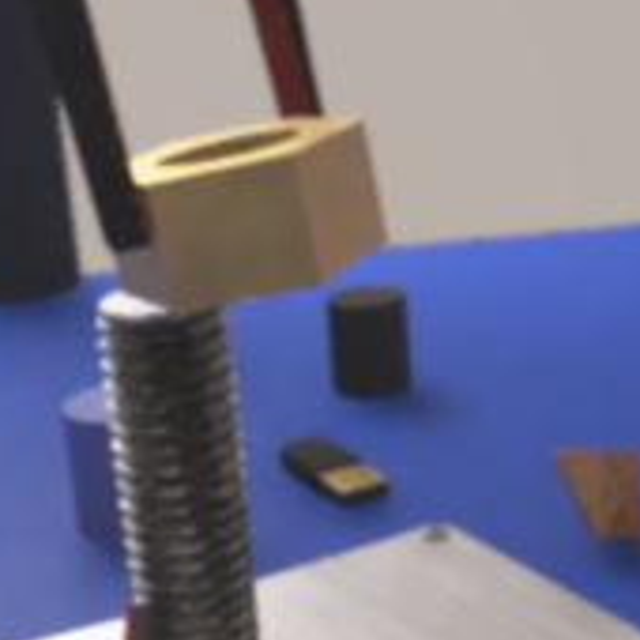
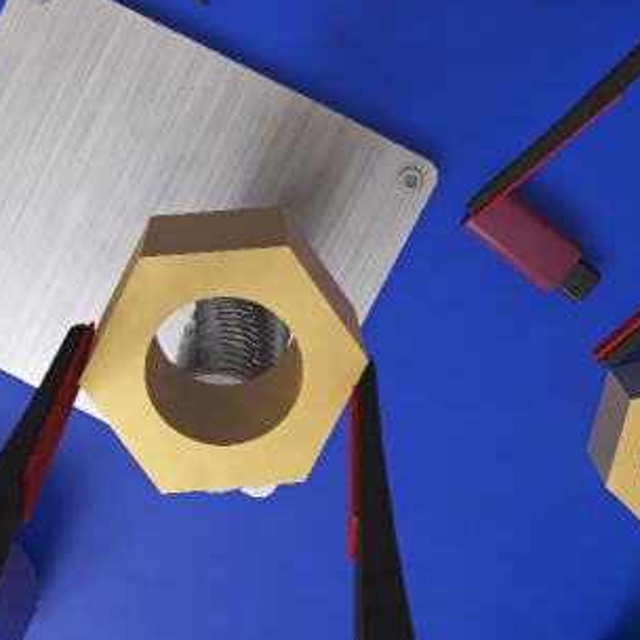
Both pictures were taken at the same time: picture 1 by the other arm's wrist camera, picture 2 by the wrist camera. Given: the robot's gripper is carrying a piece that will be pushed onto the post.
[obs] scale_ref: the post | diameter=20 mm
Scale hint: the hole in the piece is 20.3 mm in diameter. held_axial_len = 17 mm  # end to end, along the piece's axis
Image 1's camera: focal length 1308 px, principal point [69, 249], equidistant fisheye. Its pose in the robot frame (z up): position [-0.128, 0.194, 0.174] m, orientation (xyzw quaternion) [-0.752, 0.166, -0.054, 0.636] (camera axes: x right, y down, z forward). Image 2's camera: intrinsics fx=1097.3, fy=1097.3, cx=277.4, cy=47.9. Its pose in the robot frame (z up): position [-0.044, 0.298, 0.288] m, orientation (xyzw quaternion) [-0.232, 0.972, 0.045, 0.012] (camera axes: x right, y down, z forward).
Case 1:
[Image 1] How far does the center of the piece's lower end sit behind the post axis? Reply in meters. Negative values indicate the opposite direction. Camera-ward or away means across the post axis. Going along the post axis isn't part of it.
-0.014
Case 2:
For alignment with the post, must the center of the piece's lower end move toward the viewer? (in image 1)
no
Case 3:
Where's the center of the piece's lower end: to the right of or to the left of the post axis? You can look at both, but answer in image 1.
right
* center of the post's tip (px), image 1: [161, 297]
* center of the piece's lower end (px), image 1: [254, 269]
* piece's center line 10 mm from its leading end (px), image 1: [238, 198]
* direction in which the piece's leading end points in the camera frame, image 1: [0.24, 0.95, 0.18]
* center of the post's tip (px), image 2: [214, 433]
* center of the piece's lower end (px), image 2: [225, 317]
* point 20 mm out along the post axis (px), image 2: [198, 499]
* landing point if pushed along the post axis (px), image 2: [229, 305]
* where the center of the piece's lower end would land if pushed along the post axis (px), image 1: [258, 310]
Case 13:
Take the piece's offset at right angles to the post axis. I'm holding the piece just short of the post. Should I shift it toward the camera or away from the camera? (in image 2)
I should shift it away from the camera.
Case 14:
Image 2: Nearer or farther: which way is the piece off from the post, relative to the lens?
Nearer
